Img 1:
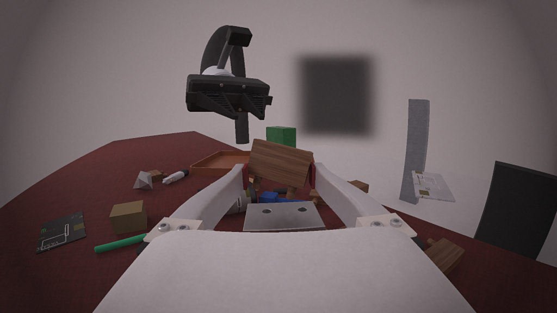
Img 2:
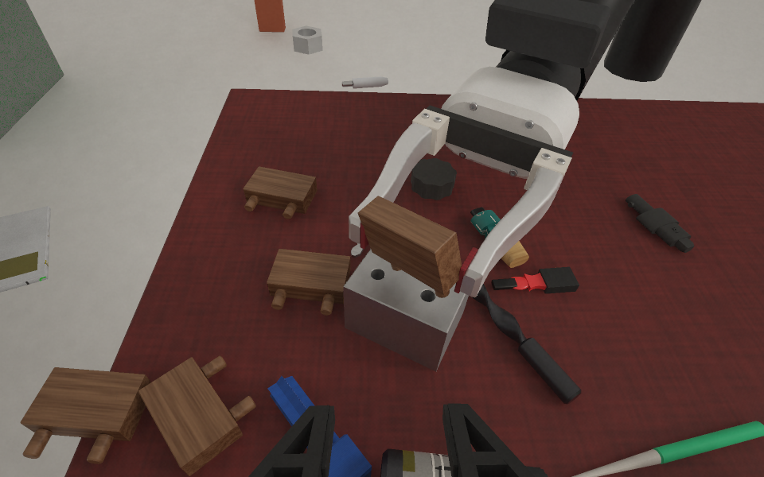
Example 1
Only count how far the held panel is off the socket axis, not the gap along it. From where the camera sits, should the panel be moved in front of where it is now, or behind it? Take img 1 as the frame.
in front
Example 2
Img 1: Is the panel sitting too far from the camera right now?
Yes
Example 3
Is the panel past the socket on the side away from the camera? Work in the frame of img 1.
Yes
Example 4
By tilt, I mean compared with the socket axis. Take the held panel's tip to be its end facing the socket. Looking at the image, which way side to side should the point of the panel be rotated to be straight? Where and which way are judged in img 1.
Right
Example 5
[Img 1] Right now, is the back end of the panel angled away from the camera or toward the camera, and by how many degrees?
Away from the camera, 6 degrees
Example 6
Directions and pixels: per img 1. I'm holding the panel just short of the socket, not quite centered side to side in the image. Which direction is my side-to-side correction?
Rightward.
